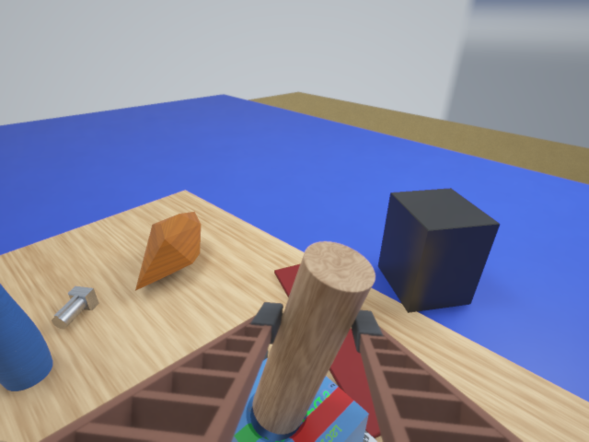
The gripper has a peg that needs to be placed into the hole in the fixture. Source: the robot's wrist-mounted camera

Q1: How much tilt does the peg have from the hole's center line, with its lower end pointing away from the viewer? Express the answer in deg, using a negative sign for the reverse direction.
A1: 3

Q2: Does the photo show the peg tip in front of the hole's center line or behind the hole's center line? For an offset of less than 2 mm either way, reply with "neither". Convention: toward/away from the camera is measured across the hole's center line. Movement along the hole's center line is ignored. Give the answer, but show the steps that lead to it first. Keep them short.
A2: Lower end at (279, 405), hole at (276, 410)
Gap along the axis ≈ 4.4 mm
Pushed straight in, it lands at (279, 411)
Its miss has a component of 0.4 px toward the viewer
Scale that way ≈ 1.99 px/mm
Offset = 0.4 / 1.99 = 0.2 mm
=> neither

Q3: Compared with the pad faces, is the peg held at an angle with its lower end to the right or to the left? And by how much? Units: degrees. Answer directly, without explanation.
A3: 14 degrees left

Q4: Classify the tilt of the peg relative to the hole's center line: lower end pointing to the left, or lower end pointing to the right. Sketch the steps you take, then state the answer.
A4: Lower end at (279, 405)
50 mm back along its center line: (307, 340)
If it were straight, that would be at (277, 334)
The difference has a component of 29.0 px to the right
At about 2.43 px/mm, that's 29.0 / 2.43 = 11.9 mm
Its upper end leans asin(11.9 / 50) = 14° that way, so its lower end points to the left
=> Left

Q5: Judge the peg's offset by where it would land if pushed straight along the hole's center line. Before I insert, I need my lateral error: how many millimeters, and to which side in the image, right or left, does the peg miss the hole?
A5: 1.1 mm, right

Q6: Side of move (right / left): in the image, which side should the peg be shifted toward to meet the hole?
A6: Left
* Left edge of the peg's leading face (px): (252, 403)
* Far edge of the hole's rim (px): (276, 386)
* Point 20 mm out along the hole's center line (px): (276, 385)
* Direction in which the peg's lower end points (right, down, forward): [-0.25, 0.82, 0.52]
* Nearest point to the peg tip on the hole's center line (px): (276, 405)
